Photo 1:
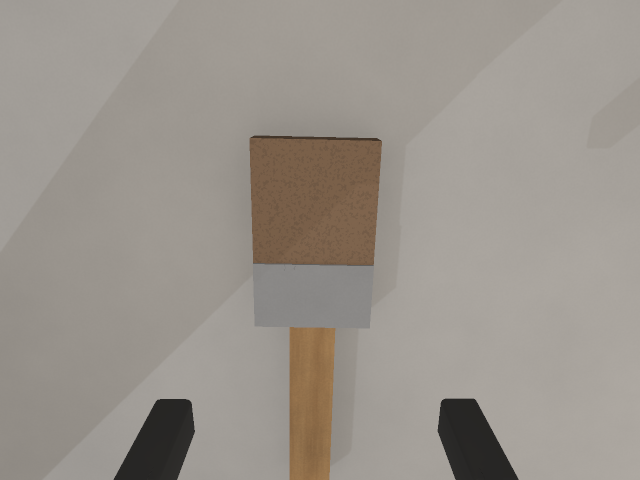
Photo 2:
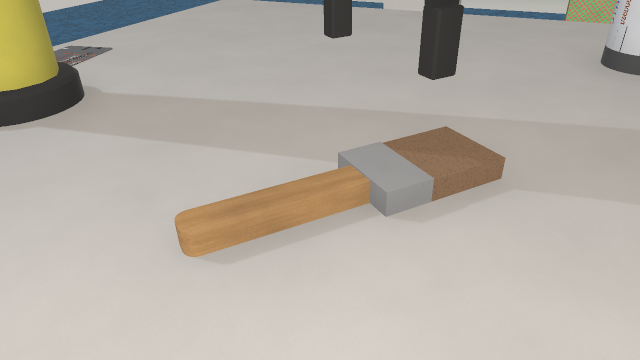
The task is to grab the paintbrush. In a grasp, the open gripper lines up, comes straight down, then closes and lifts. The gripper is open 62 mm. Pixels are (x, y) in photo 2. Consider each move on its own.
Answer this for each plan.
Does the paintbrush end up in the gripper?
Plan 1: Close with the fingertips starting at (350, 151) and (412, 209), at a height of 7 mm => Yes
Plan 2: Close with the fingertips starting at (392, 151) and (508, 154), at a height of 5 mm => No
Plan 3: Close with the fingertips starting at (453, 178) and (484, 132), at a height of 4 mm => No
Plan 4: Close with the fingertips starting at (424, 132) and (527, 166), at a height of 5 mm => No
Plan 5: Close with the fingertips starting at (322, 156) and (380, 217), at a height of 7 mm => Yes
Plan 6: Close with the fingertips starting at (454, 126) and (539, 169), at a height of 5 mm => No
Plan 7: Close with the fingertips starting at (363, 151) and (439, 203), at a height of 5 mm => Yes
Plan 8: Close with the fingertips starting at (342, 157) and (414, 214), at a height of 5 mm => Yes
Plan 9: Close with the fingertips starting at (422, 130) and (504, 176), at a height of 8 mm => Yes
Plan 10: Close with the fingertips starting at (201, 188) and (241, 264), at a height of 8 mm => Yes
